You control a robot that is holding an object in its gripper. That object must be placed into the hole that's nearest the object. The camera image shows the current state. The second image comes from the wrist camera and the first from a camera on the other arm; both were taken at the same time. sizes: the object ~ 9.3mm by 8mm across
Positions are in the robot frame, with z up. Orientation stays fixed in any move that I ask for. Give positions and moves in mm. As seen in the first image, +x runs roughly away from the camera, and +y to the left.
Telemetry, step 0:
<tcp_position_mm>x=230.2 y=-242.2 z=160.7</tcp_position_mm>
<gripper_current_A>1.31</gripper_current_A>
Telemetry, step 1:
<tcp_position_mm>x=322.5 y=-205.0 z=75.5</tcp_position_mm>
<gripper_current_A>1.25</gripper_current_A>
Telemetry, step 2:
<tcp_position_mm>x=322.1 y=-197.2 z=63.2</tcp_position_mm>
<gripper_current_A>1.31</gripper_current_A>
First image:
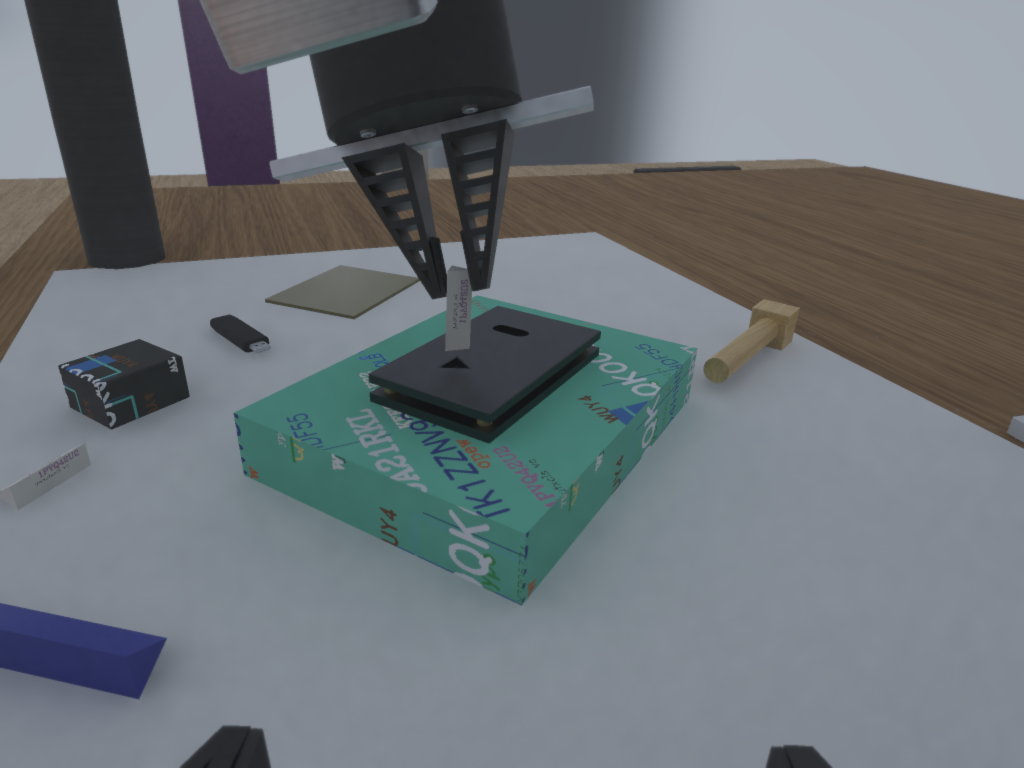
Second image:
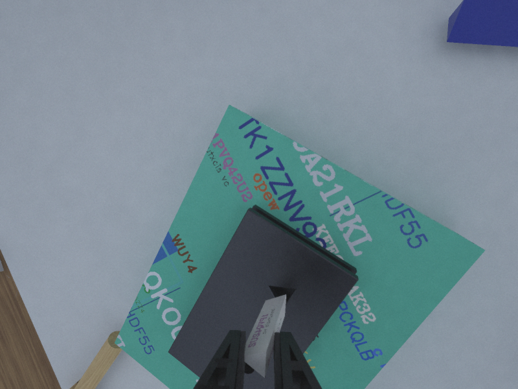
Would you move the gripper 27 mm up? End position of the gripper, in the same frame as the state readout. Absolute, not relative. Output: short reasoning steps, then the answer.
Now at x=322.1 y=-197.2 z=63.2
Move by x=0.0 y=0.0 z=27.0
x: 322.1 + 0.0 = 322.1
y: -197.2 + 0.0 = -197.2
z: 63.2 + 27.0 = 90.2
So: x=322.1 y=-197.2 z=90.2
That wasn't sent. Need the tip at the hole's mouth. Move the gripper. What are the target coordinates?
x=322.3 y=-197.3 z=56.6
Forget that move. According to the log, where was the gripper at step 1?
x=322.5 y=-205.0 z=75.5
